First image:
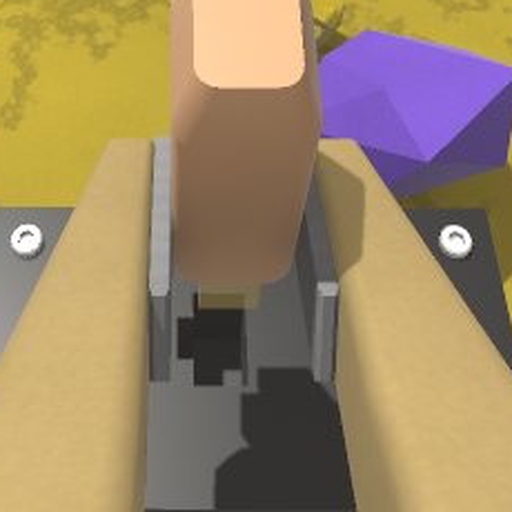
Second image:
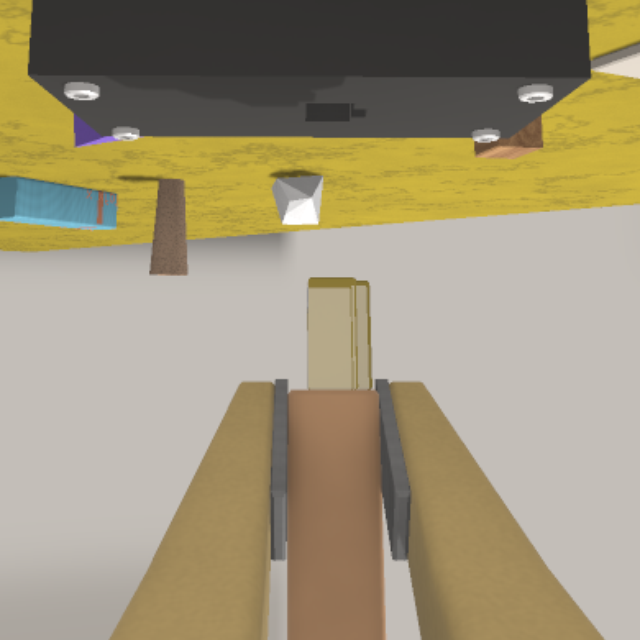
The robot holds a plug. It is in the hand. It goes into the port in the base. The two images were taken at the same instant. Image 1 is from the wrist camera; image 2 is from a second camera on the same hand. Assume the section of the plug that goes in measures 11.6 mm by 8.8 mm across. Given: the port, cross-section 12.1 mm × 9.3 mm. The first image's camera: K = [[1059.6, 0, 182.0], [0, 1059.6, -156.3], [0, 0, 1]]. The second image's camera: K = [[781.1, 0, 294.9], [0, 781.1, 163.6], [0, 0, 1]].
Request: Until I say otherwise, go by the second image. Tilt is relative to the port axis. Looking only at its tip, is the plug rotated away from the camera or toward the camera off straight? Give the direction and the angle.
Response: Away from the camera, 7°
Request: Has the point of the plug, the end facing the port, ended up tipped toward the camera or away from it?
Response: Away from it
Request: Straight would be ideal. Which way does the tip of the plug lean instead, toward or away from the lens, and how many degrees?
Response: Away from the lens, 7°
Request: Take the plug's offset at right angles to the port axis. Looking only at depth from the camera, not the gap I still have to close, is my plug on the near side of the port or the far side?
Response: It's on the near side.
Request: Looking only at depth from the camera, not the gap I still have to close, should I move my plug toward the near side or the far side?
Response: Toward the far side.
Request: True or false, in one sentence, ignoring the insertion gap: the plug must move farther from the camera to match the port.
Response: True, it must move farther from the camera.
